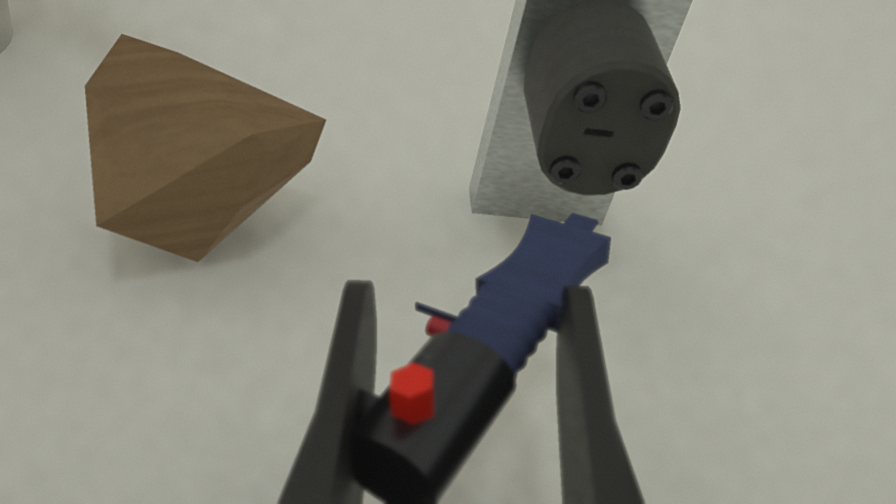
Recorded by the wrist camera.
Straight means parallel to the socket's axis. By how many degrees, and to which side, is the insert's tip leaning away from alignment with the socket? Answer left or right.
29 degrees, right

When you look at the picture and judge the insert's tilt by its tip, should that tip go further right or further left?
The tip should go further left.

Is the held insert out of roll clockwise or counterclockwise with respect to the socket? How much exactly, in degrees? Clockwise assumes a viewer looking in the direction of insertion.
13 degrees counterclockwise

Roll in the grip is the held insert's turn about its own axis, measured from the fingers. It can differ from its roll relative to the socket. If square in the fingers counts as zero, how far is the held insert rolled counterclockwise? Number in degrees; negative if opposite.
2

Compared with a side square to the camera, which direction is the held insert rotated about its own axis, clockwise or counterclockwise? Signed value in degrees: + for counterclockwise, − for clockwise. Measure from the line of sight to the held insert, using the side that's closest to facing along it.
26

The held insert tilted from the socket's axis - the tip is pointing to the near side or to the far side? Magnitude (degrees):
18 degrees to the far side

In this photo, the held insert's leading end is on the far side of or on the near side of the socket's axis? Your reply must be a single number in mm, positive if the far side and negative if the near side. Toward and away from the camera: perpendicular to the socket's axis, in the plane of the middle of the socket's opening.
1.3

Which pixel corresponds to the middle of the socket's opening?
[599, 133]

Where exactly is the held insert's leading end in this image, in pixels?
[584, 218]

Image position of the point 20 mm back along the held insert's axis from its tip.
[517, 305]

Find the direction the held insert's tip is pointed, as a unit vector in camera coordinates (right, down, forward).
[0.50, -0.53, 0.69]

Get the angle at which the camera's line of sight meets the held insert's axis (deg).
39

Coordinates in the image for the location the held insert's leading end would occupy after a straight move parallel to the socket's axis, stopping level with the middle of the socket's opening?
[567, 150]
